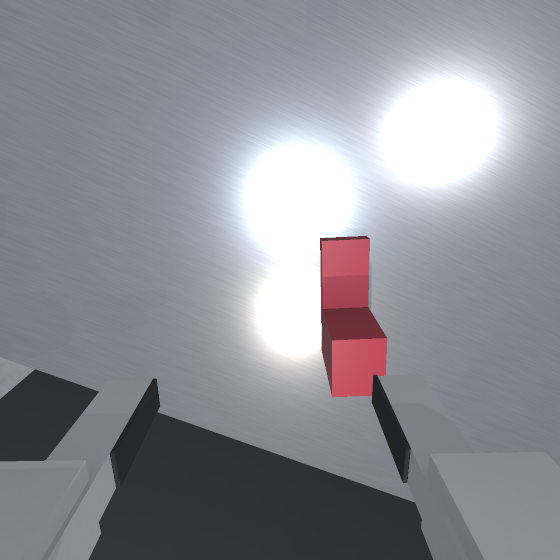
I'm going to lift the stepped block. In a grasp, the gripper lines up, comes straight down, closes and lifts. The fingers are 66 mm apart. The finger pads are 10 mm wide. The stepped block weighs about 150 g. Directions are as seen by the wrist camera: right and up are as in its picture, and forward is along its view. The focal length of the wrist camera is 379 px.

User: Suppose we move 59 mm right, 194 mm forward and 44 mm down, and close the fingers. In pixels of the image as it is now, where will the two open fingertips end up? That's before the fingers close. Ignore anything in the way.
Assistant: [305, 375] and [386, 374]

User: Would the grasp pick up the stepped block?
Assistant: Yes

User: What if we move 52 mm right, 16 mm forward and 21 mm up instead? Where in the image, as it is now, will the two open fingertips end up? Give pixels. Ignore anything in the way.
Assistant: [322, 319] and [510, 315]

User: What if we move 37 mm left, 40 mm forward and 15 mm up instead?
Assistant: [99, 327] and [259, 324]

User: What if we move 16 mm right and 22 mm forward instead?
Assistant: [220, 374] and [399, 370]
